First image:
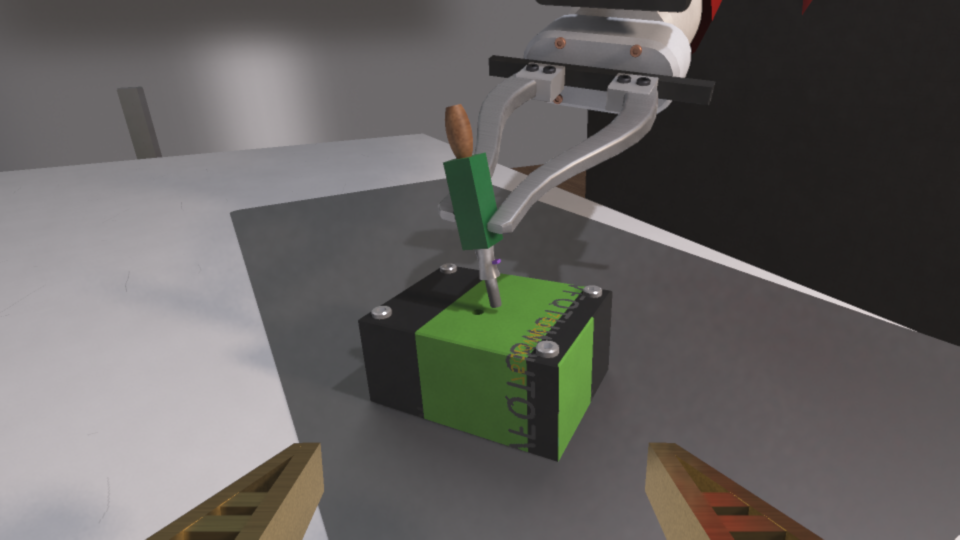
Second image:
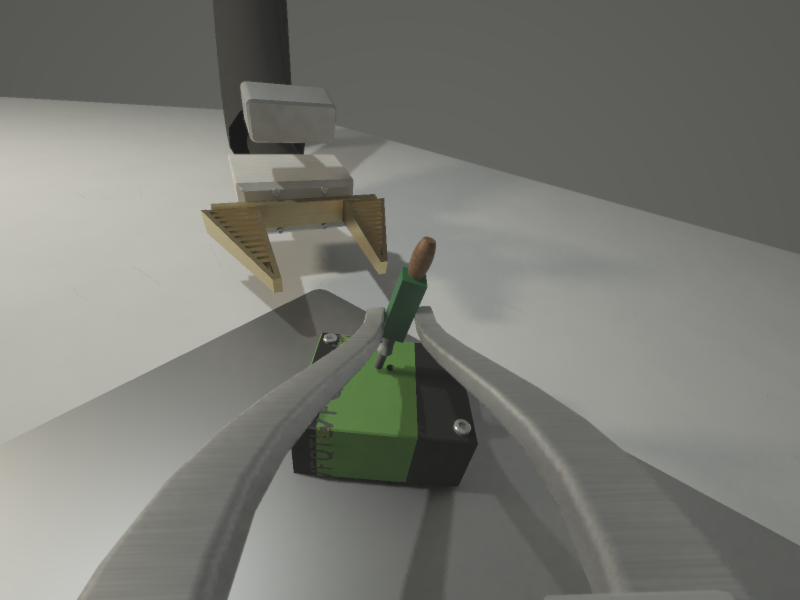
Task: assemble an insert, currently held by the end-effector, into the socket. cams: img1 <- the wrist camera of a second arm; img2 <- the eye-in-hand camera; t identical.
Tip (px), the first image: [496, 305]
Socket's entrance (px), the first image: [477, 312]
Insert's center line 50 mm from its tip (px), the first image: [462, 148]
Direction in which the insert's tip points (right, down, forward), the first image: [0.20, 0.94, 0.28]
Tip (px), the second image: [378, 366]
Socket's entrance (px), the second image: [390, 367]
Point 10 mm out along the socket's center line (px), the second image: [393, 351]
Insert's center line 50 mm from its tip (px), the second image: [417, 270]
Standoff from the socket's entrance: 2.4 mm
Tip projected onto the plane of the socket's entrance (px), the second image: [377, 370]
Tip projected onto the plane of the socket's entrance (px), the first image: [496, 312]

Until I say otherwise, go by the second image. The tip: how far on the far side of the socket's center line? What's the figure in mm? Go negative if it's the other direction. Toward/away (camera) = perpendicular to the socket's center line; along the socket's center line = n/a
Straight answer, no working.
-2.5

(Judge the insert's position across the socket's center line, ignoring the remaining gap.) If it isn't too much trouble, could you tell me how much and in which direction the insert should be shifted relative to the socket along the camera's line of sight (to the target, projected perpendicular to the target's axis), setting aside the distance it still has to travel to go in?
2.5 mm away from the camera

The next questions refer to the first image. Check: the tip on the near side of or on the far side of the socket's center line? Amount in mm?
Near side, 0.8 mm

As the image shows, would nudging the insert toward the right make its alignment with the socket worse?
Yes

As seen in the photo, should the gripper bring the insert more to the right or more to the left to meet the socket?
It should bring it more to the left.
